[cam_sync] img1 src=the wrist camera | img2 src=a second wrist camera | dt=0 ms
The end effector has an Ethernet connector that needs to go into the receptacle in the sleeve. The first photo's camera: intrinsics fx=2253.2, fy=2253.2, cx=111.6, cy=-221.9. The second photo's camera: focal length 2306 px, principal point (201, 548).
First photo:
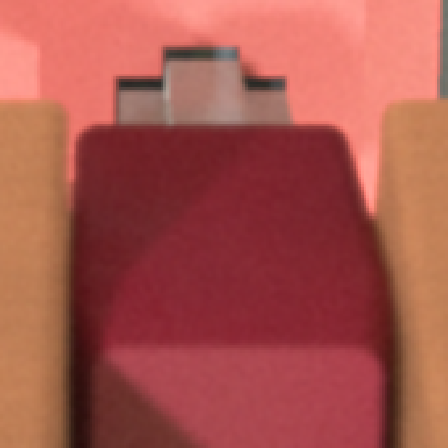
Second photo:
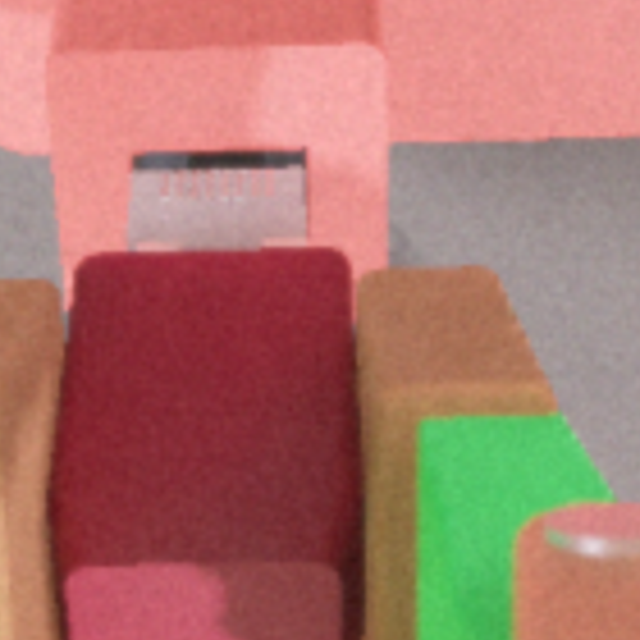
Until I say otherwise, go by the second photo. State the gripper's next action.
It's lined up and straight, so guide it straight in.
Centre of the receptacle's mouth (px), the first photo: (200, 124)
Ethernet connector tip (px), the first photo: (201, 134)
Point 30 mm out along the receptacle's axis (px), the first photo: (221, 306)
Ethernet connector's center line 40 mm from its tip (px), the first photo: (231, 405)
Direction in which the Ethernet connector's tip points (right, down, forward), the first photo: [0.00, -0.20, 0.98]
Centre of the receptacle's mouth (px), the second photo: (220, 195)
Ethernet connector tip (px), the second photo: (219, 210)
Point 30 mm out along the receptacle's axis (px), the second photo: (211, 455)
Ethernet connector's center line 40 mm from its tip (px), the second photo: (207, 586)
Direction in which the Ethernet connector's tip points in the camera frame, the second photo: [0.02, -0.63, 0.78]
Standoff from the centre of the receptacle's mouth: 2.1 mm
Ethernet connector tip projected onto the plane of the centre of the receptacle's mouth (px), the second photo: (220, 195)
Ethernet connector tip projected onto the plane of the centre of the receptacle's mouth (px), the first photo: (200, 124)
